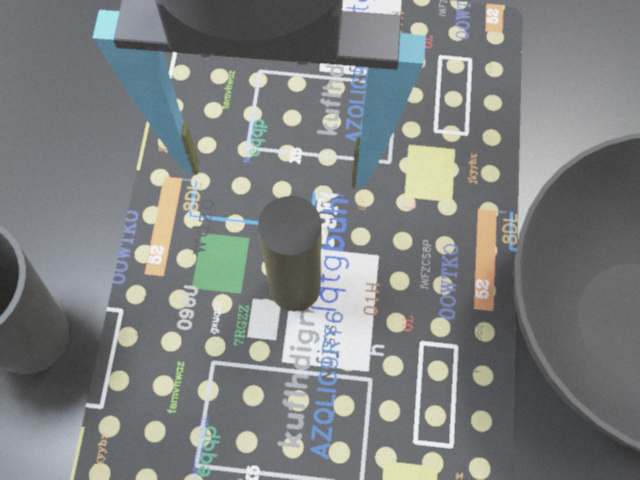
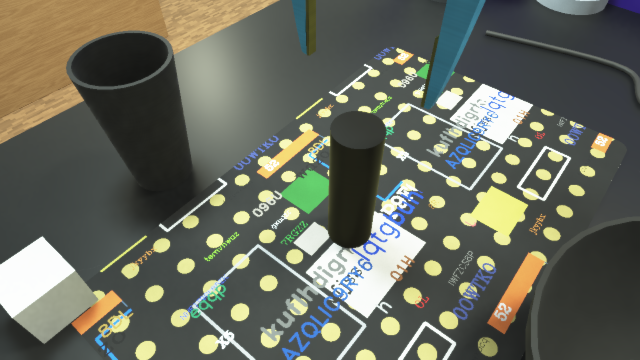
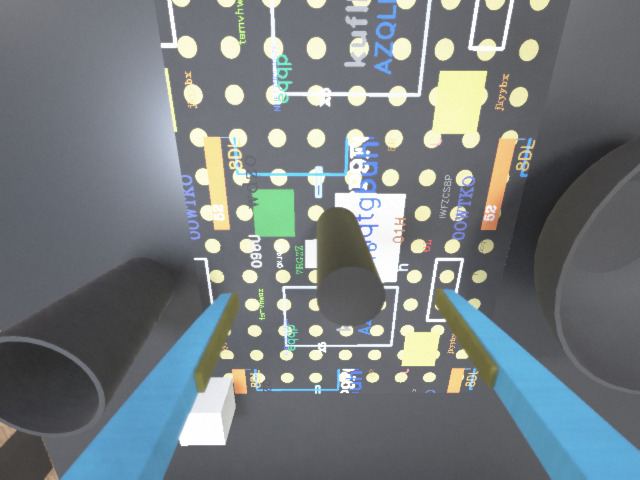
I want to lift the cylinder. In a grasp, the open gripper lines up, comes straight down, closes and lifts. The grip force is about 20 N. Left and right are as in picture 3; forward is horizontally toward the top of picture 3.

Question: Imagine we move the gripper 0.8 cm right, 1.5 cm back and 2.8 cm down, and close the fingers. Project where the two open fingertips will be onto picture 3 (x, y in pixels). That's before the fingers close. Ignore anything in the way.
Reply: [271, 295] and [426, 292]

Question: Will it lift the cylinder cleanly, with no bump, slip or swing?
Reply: Yes

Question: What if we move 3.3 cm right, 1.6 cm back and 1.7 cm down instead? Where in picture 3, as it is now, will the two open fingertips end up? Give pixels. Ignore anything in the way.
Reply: [324, 308] and [489, 305]

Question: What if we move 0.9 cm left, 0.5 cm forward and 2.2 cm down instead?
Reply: [228, 263] and [398, 260]

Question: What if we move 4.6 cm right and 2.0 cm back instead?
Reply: [355, 339] and [539, 336]

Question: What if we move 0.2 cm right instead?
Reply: [245, 299] and [440, 295]
